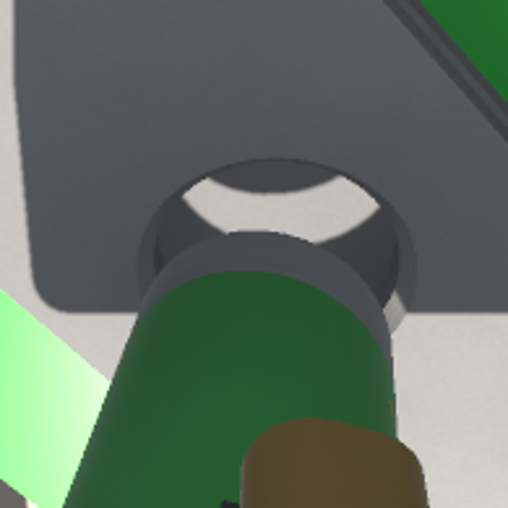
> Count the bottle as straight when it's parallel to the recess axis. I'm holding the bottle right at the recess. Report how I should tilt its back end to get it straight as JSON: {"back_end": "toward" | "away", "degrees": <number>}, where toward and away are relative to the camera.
{"back_end": "away", "degrees": 10}
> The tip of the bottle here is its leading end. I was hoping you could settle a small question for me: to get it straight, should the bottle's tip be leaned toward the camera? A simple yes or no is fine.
Yes
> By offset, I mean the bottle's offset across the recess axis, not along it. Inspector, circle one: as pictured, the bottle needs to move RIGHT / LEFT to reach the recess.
Right
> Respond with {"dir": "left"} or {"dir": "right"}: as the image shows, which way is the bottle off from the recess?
{"dir": "left"}
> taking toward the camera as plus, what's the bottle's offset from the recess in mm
-4.1 mm
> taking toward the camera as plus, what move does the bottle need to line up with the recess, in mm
+4.1 mm
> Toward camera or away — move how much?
4.1 mm toward the camera.
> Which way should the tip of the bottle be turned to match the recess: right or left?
Left
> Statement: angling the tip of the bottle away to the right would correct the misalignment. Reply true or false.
false
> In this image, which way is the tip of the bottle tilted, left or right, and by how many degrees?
Right, 6 degrees
